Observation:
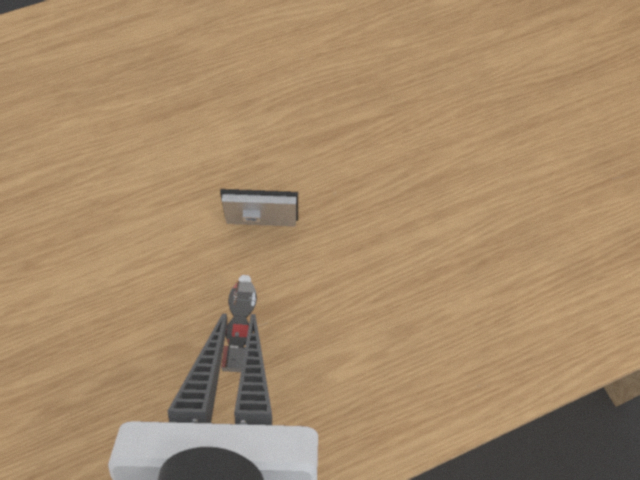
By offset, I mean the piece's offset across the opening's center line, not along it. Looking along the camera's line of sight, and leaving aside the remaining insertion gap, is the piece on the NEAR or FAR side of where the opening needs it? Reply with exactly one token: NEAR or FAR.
NEAR
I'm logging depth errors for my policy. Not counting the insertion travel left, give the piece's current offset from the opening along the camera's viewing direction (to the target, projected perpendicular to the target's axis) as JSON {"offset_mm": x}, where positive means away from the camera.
{"offset_mm": -12.1}
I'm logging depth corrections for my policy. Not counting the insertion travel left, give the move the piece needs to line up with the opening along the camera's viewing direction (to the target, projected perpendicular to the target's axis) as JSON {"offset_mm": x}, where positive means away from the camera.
{"offset_mm": 12.1}
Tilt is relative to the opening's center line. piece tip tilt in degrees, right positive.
3
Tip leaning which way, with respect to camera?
Away from the camera.
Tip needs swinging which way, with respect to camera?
Toward the camera.
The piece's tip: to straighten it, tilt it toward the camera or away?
Toward, by 5°.
